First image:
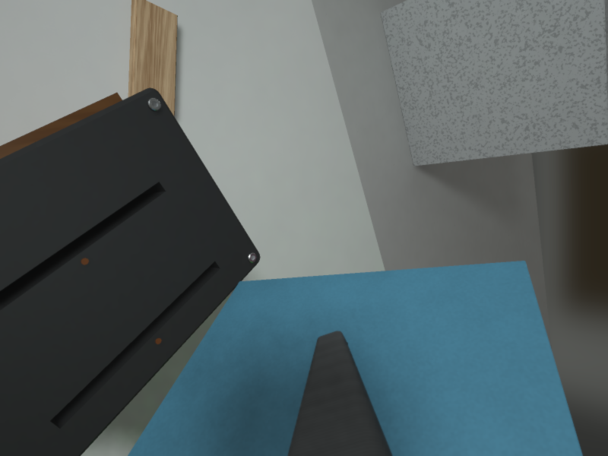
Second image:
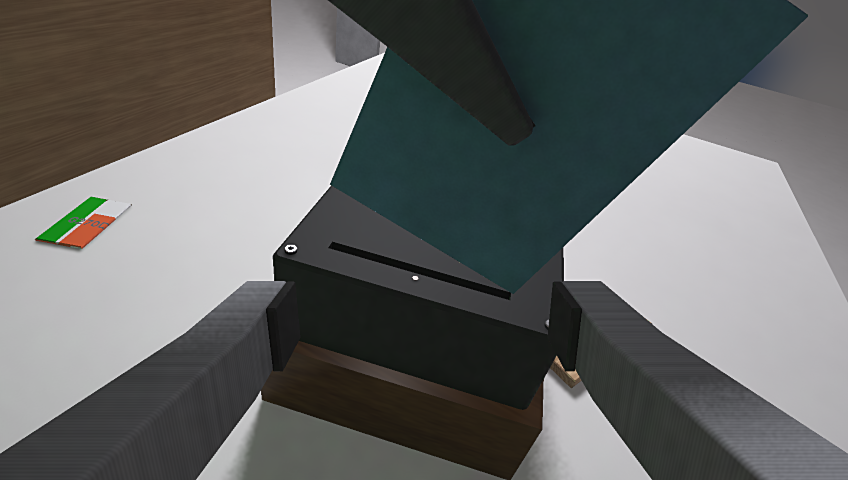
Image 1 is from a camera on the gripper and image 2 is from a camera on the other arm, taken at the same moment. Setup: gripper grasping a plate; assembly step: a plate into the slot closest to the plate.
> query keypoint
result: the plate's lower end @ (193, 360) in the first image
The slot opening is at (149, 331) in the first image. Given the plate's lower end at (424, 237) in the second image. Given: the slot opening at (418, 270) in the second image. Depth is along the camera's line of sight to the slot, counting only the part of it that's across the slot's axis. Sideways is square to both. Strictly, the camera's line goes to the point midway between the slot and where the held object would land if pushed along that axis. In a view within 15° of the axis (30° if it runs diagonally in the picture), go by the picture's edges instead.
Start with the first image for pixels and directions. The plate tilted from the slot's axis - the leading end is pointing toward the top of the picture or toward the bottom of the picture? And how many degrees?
16° down
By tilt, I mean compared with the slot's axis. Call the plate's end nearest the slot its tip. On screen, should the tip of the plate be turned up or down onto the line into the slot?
up
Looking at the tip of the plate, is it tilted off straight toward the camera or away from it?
Toward
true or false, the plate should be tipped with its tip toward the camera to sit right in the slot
false
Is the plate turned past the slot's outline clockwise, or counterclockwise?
clockwise
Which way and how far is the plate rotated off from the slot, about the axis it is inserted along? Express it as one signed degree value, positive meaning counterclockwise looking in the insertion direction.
-2°
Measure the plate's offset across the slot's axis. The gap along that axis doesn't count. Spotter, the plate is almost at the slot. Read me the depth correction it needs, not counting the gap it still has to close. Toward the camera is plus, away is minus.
+7.3 mm
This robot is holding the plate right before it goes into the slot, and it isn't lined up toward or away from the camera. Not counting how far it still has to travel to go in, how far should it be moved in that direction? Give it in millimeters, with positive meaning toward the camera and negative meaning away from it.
+7.3 mm
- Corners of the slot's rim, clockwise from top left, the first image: (49, 421), (214, 261), (220, 268), (60, 428)
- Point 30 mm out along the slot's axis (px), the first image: (194, 355)
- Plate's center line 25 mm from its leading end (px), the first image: (260, 364)
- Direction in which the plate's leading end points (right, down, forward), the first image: [-0.88, 0.14, 0.45]
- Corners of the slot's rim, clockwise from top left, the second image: (332, 241), (511, 292), (510, 300), (327, 248)
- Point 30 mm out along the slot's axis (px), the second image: (432, 201)
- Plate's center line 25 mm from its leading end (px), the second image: (463, 182)
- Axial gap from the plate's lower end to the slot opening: 20.8 mm
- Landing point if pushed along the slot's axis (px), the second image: (415, 284)
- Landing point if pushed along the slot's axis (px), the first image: (163, 344)
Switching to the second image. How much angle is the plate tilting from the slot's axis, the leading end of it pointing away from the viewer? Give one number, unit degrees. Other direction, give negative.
6
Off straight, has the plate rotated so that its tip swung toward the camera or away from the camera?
Away from the camera
